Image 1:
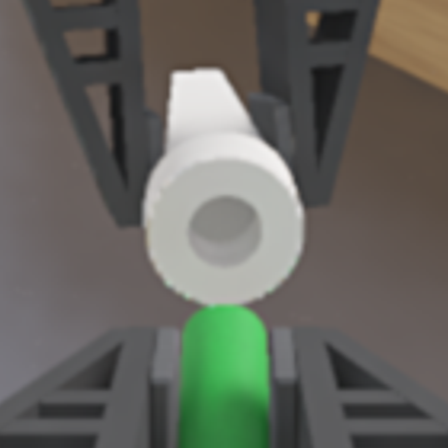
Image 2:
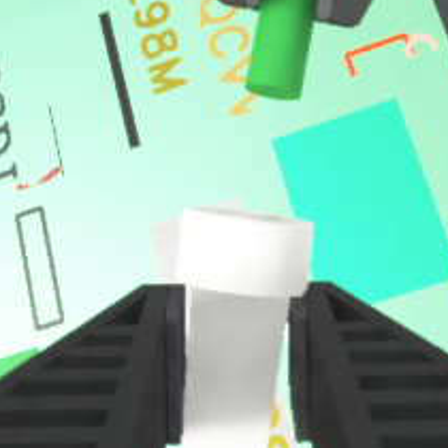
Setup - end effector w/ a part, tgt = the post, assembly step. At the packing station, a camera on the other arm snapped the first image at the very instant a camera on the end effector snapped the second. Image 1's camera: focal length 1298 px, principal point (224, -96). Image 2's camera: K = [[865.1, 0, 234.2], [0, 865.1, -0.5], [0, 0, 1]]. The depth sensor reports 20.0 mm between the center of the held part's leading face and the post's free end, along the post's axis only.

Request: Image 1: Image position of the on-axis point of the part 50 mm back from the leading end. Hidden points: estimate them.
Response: (203, 119)

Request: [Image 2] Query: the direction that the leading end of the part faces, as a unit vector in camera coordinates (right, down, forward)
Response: [0.12, -0.98, 0.17]

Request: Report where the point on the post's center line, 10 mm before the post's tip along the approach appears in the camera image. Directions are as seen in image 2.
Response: (261, 153)

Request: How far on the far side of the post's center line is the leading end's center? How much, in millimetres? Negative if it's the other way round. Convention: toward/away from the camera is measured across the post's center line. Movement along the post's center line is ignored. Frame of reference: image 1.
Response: -2

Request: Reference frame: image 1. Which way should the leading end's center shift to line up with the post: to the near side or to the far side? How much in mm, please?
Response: Far side, 2 mm

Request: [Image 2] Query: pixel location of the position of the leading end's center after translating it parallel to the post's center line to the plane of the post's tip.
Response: (272, 89)

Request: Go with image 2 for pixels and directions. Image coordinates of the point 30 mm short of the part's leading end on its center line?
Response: (225, 424)

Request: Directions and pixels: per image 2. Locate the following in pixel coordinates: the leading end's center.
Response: (249, 215)

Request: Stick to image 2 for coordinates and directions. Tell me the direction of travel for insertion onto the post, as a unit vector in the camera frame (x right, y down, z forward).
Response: [0.19, -0.93, 0.33]

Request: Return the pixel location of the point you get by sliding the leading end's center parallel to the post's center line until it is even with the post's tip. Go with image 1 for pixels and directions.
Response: (225, 325)

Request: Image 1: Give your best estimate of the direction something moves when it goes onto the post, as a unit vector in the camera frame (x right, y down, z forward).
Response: [0.00, 0.28, -0.96]

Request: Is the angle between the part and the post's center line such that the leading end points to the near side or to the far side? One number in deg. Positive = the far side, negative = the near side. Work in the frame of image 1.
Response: -9.4

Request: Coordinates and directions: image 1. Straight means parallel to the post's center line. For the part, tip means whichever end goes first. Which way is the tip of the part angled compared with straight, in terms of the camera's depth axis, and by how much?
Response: Toward the camera, 9.4°

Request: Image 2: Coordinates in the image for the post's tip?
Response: (272, 92)

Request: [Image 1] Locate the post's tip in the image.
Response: (223, 340)

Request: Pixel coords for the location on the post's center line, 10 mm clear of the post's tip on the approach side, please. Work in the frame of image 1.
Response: (223, 289)

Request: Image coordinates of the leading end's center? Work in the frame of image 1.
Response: (225, 231)
